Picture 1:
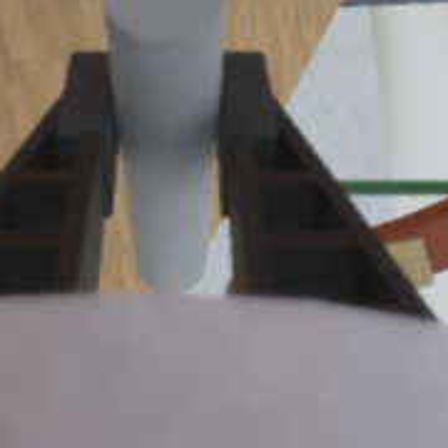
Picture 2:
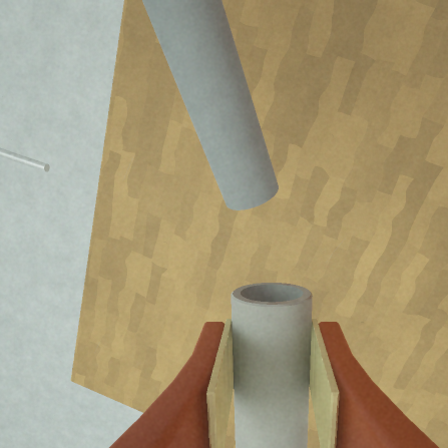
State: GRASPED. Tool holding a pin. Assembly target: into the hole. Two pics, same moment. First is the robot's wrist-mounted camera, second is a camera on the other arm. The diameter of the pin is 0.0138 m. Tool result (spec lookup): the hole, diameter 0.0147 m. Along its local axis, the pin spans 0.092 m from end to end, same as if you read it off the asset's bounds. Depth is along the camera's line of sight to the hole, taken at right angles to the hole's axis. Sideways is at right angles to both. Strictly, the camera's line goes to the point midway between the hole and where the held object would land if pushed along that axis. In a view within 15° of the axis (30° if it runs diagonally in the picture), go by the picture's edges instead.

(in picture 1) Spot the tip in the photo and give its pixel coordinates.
[171, 261]
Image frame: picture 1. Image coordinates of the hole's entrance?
[266, 288]
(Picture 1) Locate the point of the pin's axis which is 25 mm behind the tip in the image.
[169, 213]
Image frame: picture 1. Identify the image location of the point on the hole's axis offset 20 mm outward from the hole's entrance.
[233, 234]
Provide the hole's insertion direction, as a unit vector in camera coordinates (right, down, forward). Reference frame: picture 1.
[0.38, 0.67, 0.63]
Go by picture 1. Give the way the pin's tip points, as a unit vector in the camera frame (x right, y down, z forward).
[0.00, 0.48, 0.88]
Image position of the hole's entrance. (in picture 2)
[271, 292]
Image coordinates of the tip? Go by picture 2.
[252, 194]
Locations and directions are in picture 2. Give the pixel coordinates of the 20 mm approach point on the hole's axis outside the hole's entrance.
[271, 205]
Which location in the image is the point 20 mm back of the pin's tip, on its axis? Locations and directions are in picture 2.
[222, 112]
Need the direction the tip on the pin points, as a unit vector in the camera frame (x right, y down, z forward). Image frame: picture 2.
[0.29, 0.72, 0.63]
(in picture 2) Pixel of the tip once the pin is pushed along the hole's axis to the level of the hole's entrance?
[253, 279]
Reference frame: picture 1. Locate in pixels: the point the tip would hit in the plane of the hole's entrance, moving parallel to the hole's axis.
[211, 317]
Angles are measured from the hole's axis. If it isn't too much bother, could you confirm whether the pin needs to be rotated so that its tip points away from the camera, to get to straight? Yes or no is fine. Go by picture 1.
No
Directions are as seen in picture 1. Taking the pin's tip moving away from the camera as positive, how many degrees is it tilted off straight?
27°
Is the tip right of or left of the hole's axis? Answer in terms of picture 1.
left
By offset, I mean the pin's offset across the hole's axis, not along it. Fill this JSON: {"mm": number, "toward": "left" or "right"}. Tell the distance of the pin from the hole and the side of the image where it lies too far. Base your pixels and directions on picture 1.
{"mm": 13.0, "toward": "left"}
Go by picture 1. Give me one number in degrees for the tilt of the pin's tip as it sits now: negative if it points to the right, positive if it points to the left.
+12°
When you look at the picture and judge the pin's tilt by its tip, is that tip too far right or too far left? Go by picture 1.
The tip is too far left.
